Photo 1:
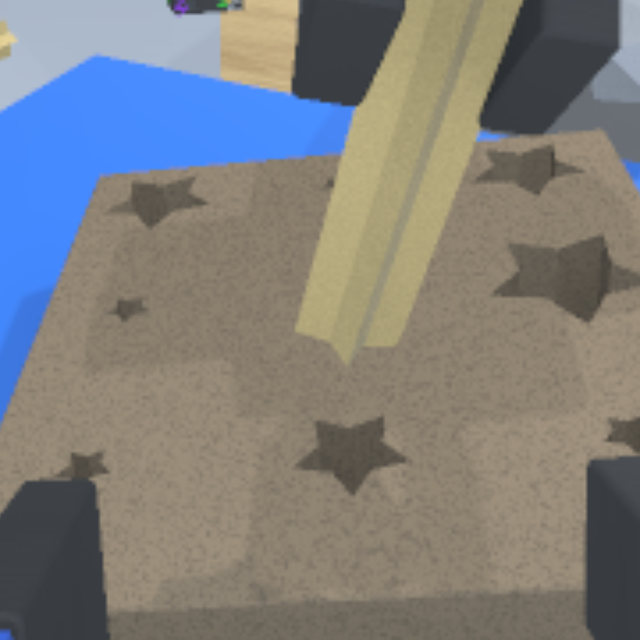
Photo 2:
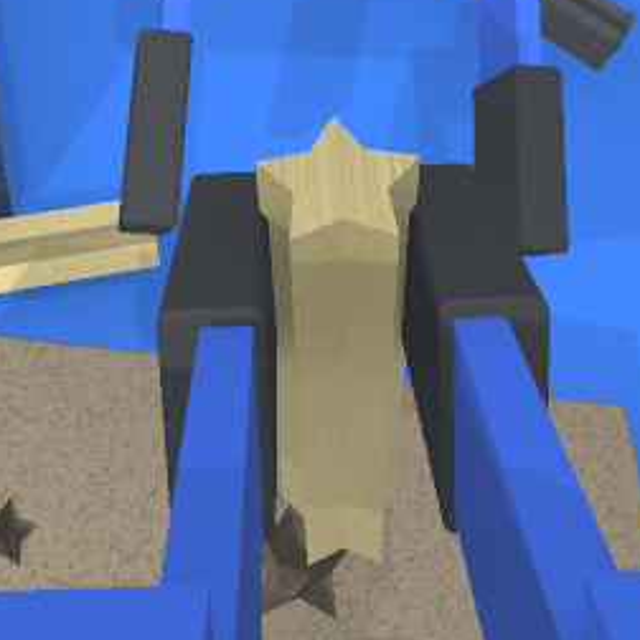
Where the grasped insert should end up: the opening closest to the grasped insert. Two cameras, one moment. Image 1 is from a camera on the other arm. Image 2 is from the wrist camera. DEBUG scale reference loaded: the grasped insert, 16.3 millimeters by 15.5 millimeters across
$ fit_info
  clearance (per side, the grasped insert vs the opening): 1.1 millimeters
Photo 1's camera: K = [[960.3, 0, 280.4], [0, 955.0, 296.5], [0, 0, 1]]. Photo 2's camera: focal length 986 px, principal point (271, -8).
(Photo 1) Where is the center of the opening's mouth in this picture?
(350, 451)

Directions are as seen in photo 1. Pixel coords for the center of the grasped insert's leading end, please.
(345, 326)

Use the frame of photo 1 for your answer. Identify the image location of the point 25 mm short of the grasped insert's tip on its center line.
(385, 203)

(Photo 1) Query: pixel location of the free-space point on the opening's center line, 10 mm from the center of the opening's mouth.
(346, 407)

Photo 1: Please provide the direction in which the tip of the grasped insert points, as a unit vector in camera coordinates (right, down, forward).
[-0.17, 0.71, 0.69]

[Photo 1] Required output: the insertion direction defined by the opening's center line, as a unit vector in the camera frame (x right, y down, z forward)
[0.11, 0.82, 0.56]

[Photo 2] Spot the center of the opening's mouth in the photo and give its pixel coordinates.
(298, 556)

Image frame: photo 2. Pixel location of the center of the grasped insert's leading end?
(340, 512)

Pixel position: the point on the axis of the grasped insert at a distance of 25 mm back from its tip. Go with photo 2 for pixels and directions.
(340, 426)

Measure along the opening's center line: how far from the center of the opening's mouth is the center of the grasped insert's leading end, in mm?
27 mm

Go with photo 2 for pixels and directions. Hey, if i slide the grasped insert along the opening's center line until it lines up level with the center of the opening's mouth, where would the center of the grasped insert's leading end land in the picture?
(291, 556)

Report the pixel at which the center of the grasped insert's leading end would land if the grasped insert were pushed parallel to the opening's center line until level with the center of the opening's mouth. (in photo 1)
(357, 450)

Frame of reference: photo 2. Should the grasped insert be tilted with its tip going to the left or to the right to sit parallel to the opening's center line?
left

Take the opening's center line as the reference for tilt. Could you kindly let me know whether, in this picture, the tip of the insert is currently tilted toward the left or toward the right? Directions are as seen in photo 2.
The tip is tilted toward the right.

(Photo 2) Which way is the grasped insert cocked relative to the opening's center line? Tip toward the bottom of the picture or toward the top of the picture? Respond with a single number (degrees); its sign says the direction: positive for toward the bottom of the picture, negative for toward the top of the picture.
9.2

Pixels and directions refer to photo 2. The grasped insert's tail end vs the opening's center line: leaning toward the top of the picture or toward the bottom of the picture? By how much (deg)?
9.2 degrees up

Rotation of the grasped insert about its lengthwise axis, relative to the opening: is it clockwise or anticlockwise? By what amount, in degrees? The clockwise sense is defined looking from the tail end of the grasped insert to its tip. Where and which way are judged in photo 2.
0.6 degrees anticlockwise
